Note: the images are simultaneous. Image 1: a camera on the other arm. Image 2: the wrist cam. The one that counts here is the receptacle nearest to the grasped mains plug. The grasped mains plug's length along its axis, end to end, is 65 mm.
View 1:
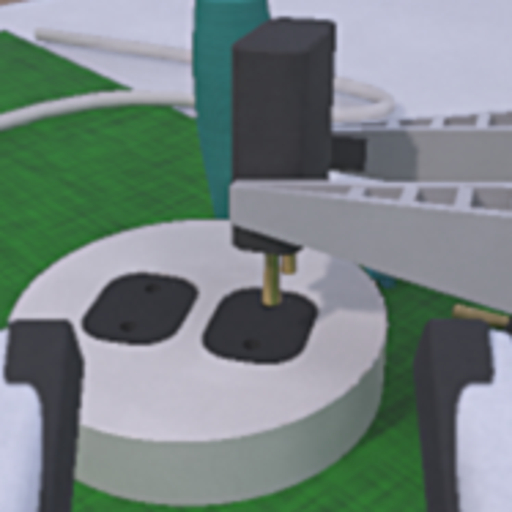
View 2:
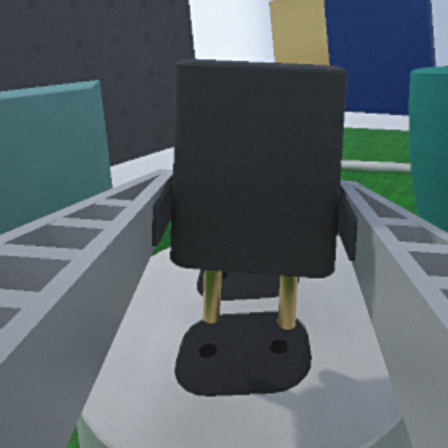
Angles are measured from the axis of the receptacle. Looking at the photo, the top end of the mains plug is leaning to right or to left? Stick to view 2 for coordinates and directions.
right

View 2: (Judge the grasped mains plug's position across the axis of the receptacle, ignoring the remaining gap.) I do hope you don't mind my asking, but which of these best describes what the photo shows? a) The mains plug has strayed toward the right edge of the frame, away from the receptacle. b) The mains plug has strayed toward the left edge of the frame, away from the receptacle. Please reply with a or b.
a

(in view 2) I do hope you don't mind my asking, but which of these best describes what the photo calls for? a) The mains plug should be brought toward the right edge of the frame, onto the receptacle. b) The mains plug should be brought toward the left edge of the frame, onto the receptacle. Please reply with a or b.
b

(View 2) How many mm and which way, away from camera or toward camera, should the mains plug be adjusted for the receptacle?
5.1 mm away from the camera.
